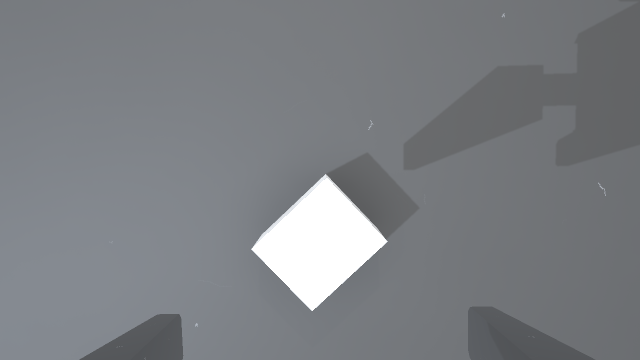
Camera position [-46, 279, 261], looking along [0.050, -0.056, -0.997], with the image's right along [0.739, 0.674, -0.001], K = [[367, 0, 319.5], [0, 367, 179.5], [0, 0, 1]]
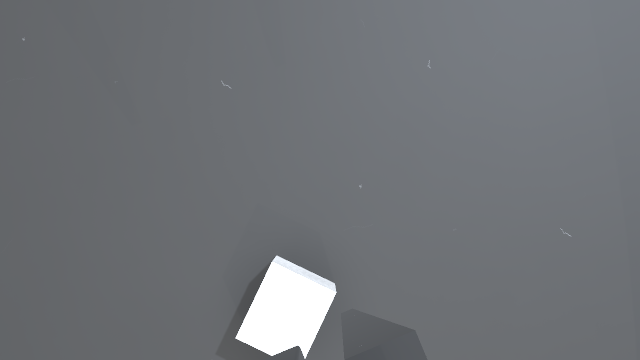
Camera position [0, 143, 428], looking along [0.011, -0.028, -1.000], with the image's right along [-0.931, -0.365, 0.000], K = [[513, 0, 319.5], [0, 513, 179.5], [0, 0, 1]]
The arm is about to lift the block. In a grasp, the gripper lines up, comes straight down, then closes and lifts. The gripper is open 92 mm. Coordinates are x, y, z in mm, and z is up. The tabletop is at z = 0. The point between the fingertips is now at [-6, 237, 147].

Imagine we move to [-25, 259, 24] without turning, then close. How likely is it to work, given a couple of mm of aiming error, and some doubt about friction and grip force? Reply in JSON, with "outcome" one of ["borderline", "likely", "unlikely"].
{"outcome": "unlikely"}
